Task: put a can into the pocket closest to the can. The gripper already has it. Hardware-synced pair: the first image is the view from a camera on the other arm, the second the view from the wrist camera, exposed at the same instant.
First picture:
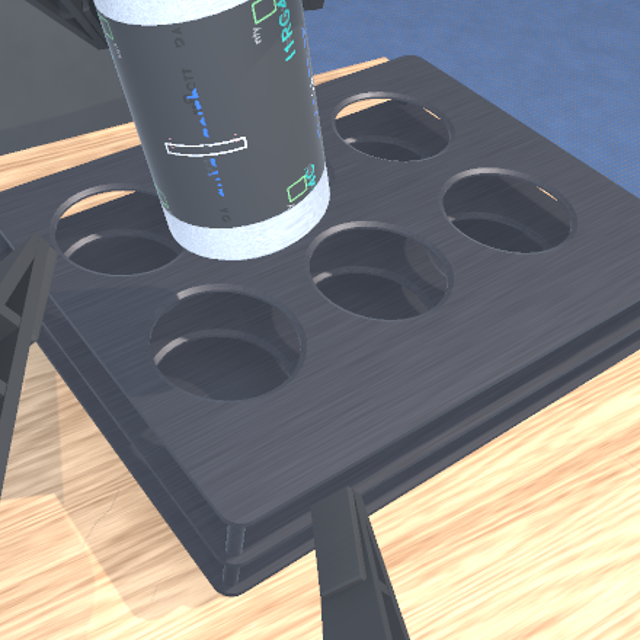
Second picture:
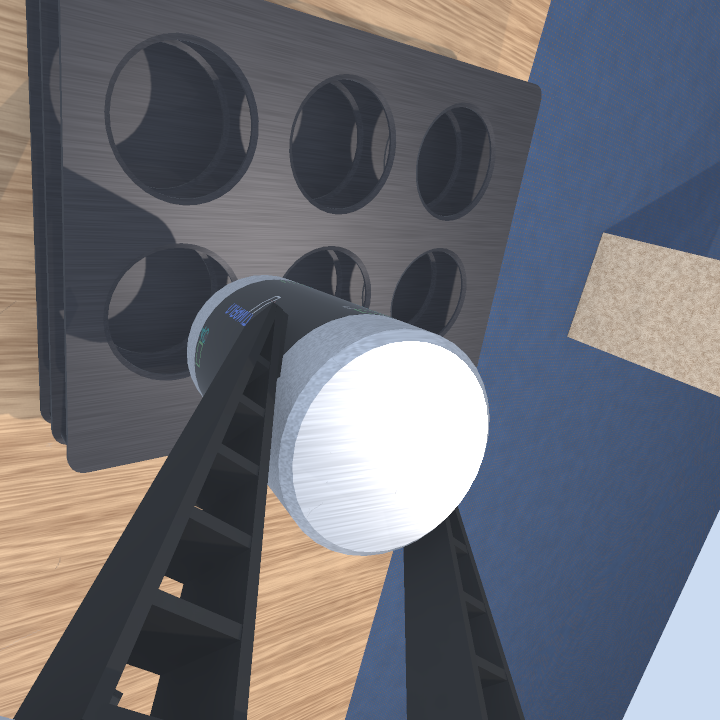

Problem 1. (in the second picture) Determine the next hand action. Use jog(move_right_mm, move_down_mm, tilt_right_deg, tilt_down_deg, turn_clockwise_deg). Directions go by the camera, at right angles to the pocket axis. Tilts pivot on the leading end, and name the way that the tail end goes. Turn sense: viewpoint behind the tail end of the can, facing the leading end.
jog(-8.6, 2.2, 11, 10, 0)
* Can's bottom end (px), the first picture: [248, 208]
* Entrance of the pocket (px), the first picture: [225, 339]
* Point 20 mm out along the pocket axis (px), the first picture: [228, 296]
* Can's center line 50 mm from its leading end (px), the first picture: [212, 56]
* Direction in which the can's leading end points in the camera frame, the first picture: [0.21, 0.65, 0.73]
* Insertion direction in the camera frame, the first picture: [-0.05, 0.67, 0.75]
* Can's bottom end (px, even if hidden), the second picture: [261, 348]
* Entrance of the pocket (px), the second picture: [178, 314]
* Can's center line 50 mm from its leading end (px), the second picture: [319, 391]
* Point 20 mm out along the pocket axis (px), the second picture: [200, 331]
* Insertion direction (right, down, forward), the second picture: [-0.61, -0.36, 0.70]
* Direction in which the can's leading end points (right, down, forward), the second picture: [-0.45, -0.24, 0.86]
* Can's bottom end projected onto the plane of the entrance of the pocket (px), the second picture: [198, 303]
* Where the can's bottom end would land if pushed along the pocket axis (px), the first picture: [238, 323]
